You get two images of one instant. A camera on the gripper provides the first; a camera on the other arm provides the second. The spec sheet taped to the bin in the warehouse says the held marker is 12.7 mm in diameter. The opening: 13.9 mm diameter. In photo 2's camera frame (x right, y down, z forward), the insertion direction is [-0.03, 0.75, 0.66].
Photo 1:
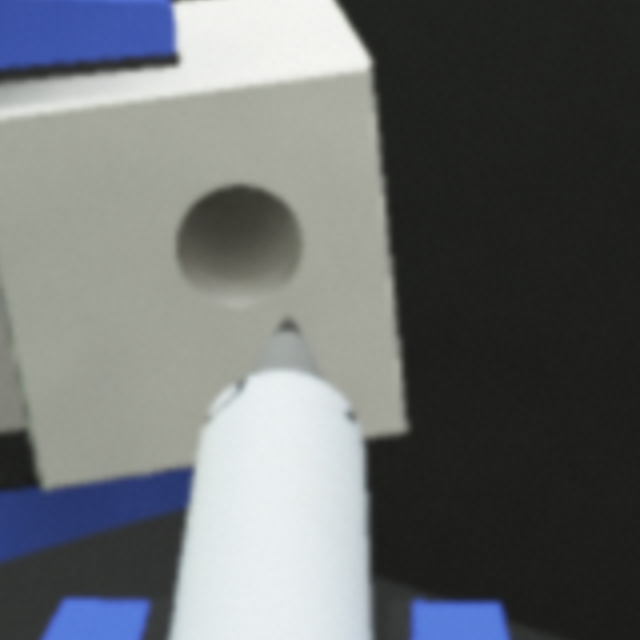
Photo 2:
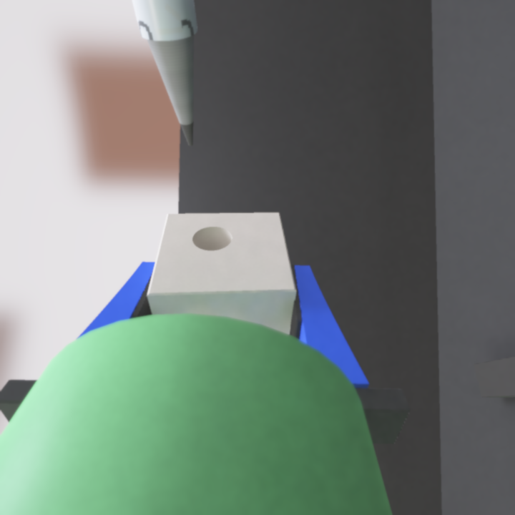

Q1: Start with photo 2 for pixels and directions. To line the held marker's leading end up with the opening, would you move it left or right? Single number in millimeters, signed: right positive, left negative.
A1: 4.2
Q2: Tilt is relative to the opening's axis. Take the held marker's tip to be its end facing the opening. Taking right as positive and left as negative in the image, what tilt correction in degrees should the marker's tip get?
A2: -4°
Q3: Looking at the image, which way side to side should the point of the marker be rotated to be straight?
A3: Left
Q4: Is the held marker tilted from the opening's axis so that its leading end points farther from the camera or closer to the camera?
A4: Farther
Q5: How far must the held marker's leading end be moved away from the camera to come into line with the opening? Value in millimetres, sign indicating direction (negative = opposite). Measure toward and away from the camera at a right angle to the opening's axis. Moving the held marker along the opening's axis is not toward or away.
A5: -2.2
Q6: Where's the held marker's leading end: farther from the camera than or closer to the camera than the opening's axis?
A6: Farther
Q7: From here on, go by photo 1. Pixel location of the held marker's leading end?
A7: (288, 324)
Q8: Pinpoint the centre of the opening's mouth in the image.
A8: (239, 246)
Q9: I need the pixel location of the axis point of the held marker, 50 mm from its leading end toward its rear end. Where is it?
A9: (274, 580)
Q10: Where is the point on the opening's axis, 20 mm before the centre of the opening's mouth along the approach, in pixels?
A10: (260, 316)
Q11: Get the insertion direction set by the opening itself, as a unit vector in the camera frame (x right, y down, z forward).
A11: [-0.19, -0.48, 0.86]
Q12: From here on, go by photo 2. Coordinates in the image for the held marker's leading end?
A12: (190, 144)
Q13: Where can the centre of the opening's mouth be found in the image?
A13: (212, 238)
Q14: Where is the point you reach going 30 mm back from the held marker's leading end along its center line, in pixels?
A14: (167, 20)
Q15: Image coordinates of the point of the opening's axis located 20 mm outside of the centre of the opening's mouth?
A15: (208, 187)
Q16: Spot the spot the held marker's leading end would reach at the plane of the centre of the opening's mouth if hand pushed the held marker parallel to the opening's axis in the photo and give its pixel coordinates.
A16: (200, 235)
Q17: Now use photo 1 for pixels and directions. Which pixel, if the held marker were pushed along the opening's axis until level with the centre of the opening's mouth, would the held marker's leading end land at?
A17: (250, 205)
